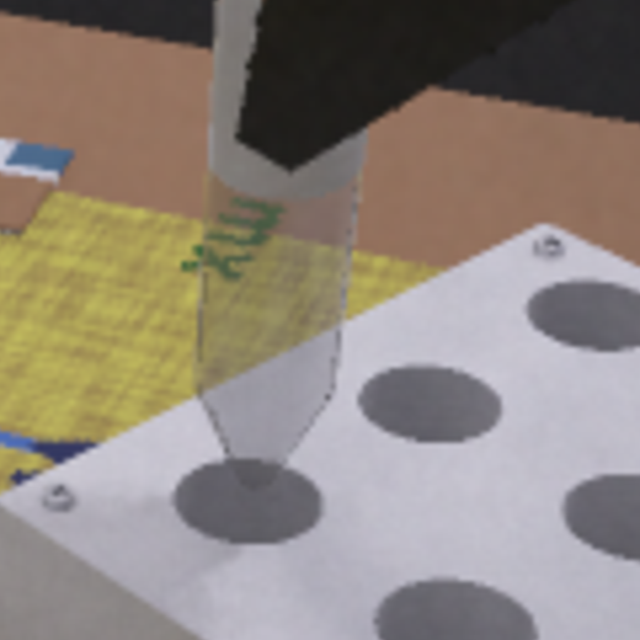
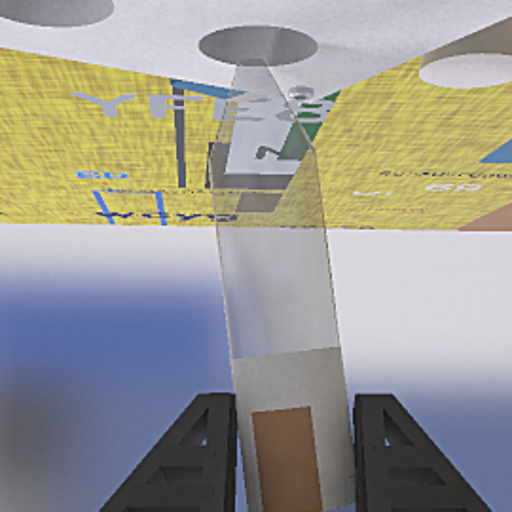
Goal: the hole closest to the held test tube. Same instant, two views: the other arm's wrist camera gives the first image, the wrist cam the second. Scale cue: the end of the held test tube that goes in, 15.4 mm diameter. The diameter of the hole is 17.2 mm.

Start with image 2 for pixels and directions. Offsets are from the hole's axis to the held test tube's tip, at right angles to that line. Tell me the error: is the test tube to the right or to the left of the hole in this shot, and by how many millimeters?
To the left, 1 millimeter

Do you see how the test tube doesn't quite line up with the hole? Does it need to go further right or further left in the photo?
It needs to go further right.

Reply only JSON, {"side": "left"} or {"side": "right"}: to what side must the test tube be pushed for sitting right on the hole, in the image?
{"side": "right"}

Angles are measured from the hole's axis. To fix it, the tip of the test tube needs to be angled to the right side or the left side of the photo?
It needs to be angled to the right side.

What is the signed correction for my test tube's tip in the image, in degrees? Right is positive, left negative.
7°

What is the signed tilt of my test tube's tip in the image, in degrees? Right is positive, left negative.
-7°
